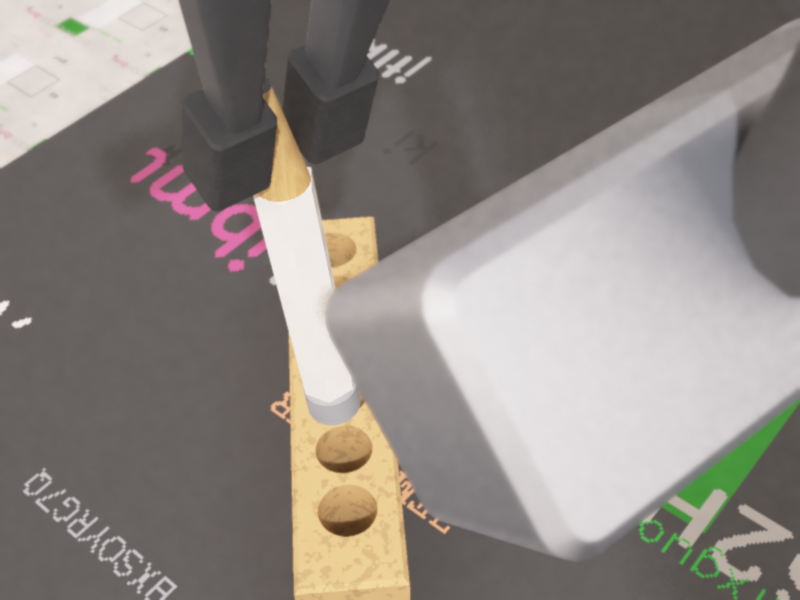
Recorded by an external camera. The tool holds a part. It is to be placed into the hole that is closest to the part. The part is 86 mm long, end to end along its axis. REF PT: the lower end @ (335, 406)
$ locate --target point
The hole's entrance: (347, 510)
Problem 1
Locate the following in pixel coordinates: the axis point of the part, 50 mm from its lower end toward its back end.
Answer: (293, 230)
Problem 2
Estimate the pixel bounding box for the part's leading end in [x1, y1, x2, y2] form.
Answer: [314, 389, 356, 424]
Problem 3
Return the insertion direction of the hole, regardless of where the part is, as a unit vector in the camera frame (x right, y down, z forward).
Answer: [0.03, 0.67, 0.74]
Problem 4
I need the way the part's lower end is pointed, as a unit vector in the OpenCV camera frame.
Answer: [0.09, 0.66, 0.74]
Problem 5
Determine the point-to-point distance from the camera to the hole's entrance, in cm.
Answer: 25.1 cm
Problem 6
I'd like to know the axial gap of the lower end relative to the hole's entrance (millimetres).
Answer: 39.6 mm
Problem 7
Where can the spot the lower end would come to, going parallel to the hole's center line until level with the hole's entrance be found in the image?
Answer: (347, 509)
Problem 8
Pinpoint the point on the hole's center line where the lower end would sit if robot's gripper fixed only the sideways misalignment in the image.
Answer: (335, 407)
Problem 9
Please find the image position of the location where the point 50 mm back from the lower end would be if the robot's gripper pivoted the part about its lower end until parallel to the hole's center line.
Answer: (314, 227)
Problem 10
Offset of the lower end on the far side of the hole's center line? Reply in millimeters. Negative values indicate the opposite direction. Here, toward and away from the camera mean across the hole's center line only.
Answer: +0.1
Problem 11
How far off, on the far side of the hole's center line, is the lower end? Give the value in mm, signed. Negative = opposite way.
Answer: +0.1
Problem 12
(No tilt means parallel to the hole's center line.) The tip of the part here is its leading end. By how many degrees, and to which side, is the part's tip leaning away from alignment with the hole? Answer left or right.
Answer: 4 degrees, right
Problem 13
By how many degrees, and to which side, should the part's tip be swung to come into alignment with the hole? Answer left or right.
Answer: 4 degrees, left
